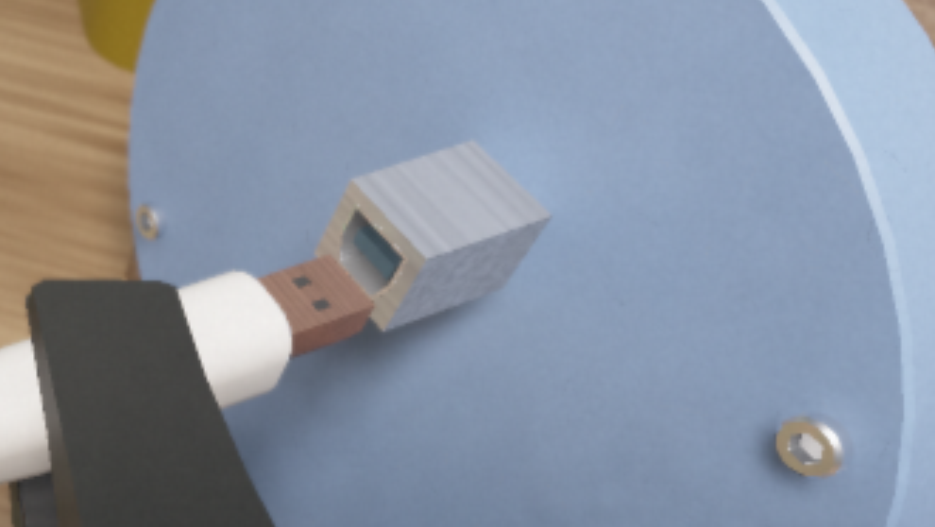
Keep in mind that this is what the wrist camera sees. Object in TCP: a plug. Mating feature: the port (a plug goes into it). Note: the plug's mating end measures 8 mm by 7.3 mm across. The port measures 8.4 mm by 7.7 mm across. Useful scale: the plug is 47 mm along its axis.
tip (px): [342, 300]
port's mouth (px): [367, 256]
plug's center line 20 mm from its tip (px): [190, 353]
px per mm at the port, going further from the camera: 6.0
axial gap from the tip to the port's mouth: 6.8 mm
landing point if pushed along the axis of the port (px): [391, 283]
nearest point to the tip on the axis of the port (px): [318, 272]
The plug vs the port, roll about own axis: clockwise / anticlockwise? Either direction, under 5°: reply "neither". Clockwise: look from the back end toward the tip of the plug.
neither
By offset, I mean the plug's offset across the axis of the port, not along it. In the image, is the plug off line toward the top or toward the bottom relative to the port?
Toward the bottom
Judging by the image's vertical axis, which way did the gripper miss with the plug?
Down
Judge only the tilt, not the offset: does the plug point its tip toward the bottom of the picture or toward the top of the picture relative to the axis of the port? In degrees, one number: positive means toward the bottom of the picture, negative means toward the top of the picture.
0
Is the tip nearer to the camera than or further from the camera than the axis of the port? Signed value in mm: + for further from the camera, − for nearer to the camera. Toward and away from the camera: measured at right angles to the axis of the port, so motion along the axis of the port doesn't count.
-2.2
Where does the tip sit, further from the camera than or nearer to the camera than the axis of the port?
nearer
